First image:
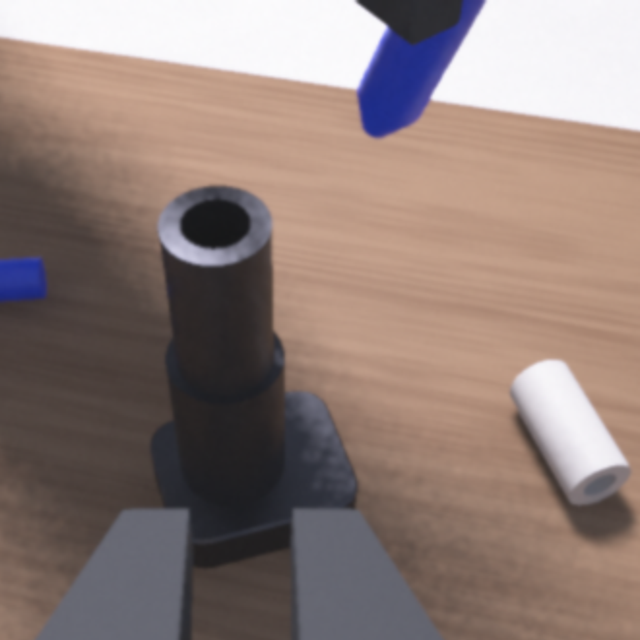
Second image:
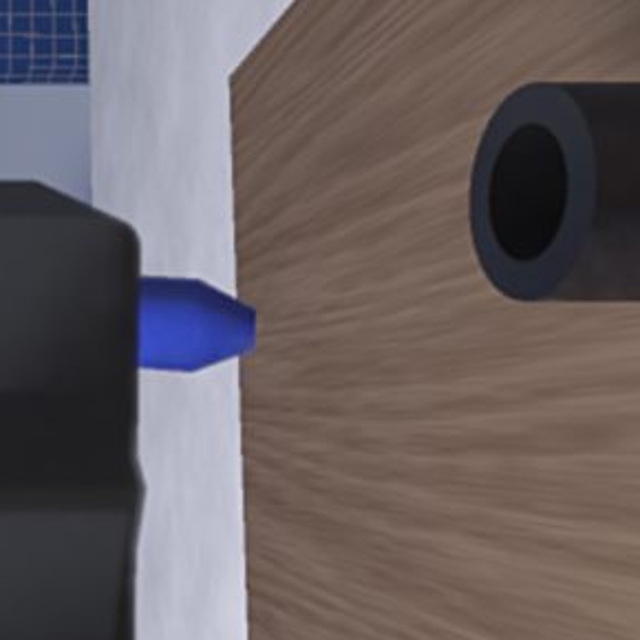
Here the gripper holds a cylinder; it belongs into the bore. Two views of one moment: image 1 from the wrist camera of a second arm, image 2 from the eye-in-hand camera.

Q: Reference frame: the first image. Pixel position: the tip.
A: (375, 126)
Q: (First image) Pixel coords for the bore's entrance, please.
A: (215, 223)
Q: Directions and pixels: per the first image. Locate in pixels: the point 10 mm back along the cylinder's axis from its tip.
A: (399, 80)
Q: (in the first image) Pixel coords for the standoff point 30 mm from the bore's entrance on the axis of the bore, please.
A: (203, 62)
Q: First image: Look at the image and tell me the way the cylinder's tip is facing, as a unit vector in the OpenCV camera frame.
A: [-0.25, 0.38, 0.89]
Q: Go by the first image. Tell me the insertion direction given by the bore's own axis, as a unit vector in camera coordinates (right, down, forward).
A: [0.03, 0.56, 0.83]
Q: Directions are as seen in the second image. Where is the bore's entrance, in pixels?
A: (525, 192)
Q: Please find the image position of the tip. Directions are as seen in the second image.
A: (255, 330)
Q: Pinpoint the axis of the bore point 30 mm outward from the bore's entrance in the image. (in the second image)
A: (176, 192)
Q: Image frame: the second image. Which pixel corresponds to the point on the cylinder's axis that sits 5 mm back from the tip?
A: (207, 326)
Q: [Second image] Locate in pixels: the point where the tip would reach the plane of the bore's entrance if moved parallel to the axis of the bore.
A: (405, 330)
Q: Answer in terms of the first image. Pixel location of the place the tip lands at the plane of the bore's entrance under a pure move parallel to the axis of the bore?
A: (368, 208)
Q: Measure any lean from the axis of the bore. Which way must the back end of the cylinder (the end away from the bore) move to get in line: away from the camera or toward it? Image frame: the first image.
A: Away from the camera
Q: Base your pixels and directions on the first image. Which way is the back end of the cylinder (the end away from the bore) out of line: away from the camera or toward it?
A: Toward it
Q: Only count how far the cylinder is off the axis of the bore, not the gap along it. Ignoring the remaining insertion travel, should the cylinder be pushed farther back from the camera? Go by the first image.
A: No.
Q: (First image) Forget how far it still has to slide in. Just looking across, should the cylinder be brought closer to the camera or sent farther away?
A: closer
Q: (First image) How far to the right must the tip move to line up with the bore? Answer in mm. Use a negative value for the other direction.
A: -25
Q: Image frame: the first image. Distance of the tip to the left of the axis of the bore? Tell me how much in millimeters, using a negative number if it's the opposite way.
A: -25
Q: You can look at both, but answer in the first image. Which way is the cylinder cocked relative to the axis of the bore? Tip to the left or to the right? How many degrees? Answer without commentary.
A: 16.2° left
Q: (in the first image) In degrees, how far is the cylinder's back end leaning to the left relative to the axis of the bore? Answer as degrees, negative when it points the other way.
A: -16.2
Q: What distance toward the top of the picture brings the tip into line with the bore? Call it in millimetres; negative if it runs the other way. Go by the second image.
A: 13
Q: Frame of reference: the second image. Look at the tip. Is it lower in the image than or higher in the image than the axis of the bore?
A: lower
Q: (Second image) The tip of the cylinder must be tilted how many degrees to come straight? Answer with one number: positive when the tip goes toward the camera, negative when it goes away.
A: -19.1°
